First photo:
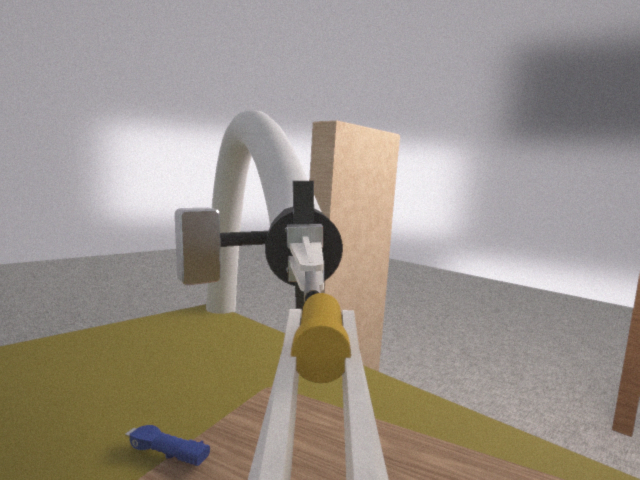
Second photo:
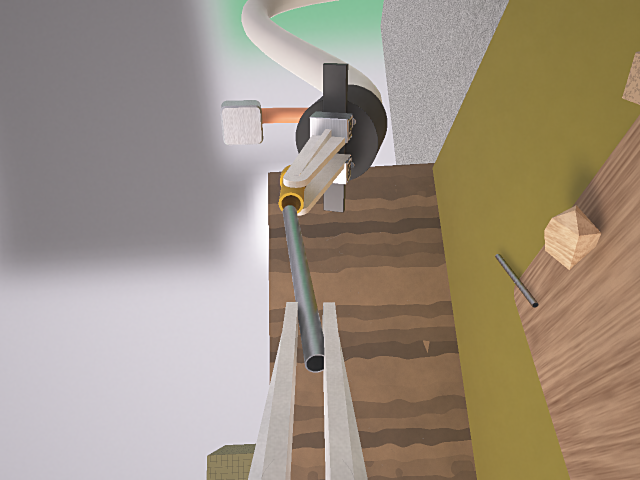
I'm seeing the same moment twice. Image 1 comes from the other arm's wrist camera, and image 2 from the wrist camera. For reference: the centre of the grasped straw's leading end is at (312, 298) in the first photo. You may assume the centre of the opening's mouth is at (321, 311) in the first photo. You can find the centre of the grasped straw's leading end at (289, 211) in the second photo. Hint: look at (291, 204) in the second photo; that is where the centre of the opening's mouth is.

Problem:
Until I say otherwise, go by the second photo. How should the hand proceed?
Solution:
Swing the grasped straw's back end 7 deg left and 3 deg farther from the camera, pivoting on its tip. Move the grasped straw 3.7 mm farther from the camera. Then slide it straight in.
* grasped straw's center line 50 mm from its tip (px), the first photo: (311, 283)
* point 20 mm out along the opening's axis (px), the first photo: (322, 296)
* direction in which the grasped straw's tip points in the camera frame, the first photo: [0.03, 0.02, -1.00]
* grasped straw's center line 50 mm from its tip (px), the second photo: (298, 261)
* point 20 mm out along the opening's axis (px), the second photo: (289, 221)
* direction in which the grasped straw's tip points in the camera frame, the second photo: [-0.14, -0.47, 0.87]
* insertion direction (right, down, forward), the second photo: [-0.01, -0.51, 0.86]
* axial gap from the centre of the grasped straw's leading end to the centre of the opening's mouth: 16.9 mm
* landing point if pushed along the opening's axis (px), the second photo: (291, 197)
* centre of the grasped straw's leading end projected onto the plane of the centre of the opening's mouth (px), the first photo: (311, 311)
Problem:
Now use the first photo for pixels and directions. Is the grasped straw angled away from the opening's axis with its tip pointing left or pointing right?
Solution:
right
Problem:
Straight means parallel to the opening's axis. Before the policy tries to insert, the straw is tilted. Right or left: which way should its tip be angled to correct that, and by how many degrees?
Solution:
Left, 2 degrees
